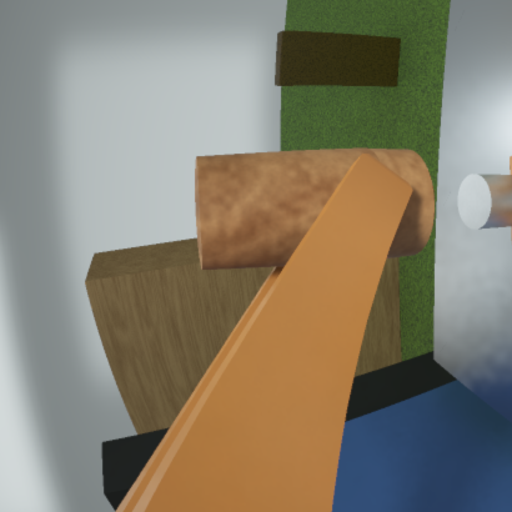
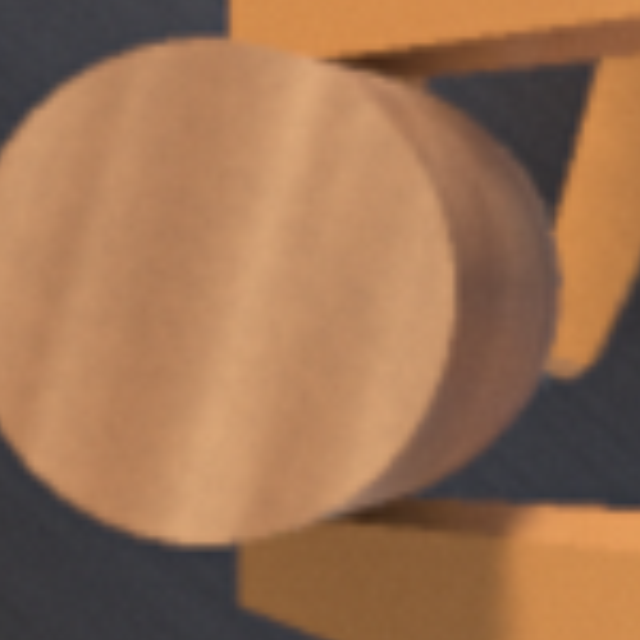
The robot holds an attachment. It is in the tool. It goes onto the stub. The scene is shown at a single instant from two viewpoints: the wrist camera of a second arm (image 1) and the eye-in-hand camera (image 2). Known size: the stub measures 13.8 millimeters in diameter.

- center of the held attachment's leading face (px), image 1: [407, 202]
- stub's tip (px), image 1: [473, 201]
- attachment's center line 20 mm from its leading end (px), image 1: [320, 206]
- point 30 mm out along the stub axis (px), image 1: [361, 204]
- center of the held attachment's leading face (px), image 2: [365, 288]
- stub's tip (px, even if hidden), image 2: [407, 319]
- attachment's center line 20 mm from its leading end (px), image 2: [308, 289]
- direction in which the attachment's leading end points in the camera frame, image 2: [0.16, -0.03, 0.99]
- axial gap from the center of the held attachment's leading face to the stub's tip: 19.8 mm
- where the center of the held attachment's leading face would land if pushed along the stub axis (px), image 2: [413, 290]
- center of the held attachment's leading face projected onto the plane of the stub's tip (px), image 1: [478, 200]
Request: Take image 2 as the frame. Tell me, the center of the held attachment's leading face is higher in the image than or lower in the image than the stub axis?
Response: higher
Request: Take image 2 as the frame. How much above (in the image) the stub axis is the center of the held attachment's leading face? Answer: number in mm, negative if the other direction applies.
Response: 2.0
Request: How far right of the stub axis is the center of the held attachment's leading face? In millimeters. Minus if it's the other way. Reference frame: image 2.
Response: 0.4
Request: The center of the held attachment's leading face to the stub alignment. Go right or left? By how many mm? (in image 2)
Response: left, 0.4 mm
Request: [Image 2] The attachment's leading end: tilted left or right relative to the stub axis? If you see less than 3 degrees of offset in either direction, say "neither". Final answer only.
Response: neither
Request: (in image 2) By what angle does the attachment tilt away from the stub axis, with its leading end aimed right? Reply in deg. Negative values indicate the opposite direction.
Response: -1
